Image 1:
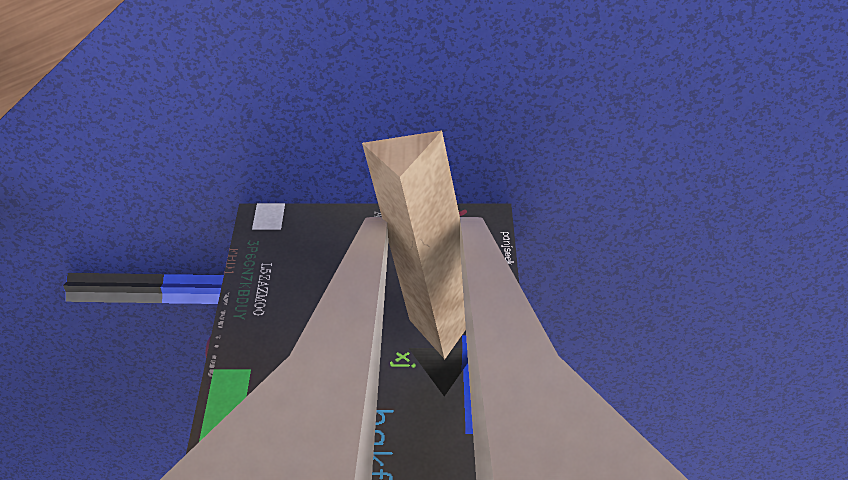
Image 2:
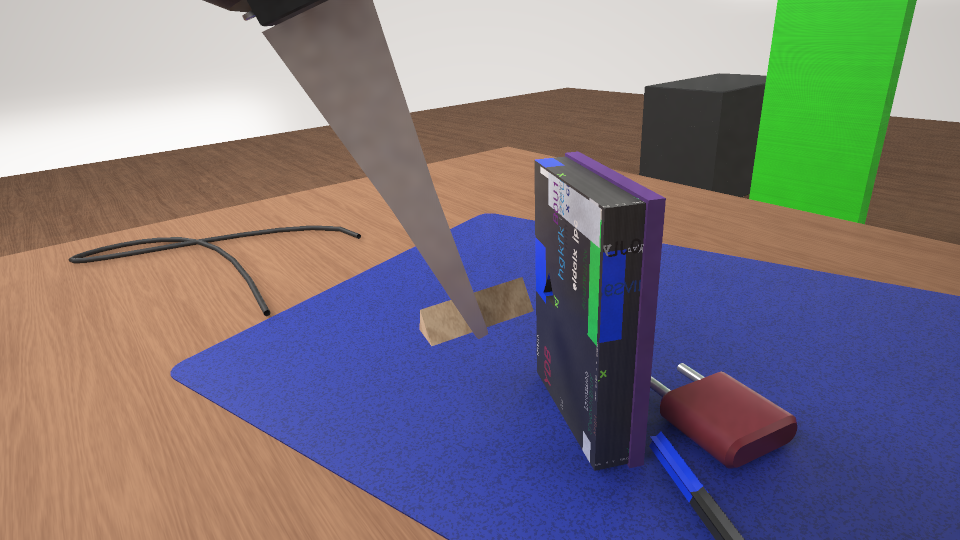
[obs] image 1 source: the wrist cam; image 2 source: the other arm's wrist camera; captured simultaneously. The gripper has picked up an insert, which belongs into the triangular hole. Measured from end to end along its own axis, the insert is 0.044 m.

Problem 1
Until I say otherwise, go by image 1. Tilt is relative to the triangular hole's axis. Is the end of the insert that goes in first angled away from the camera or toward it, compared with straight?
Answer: toward
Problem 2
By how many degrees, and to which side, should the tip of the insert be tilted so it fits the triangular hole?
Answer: 11° to the left
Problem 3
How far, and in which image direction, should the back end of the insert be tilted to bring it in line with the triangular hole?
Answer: 11° to the right
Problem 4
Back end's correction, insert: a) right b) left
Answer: a
